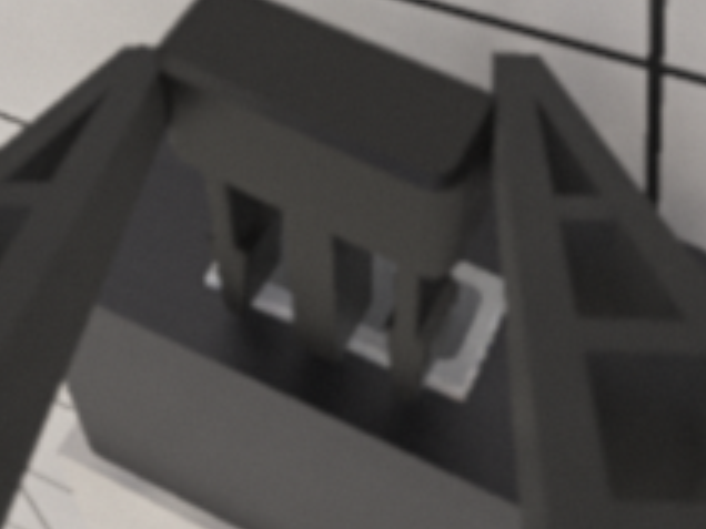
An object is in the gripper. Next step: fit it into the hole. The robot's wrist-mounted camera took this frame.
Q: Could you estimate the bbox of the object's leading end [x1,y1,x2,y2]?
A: [223, 247, 447, 406]

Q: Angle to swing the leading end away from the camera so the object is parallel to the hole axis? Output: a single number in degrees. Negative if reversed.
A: -1

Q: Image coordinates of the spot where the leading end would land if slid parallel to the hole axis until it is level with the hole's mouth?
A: [334, 325]

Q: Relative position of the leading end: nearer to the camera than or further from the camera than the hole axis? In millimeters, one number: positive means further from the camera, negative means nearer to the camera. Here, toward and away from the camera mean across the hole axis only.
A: -5.0

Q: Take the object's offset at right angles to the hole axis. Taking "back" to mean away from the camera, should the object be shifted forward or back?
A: back

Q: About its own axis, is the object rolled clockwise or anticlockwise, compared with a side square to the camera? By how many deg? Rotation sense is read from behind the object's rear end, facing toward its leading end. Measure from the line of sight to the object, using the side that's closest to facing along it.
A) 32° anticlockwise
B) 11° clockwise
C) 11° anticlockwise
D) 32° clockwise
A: D

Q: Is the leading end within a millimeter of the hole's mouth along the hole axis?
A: Yes

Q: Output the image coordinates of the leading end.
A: [334, 323]

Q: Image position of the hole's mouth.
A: [359, 278]

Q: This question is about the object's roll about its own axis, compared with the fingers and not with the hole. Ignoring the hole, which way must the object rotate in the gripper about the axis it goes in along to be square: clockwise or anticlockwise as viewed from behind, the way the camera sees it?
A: anticlockwise

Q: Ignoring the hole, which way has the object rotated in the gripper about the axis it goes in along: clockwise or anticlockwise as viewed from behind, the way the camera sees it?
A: clockwise

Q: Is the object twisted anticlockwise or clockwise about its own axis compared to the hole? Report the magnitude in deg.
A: Clockwise, 2°
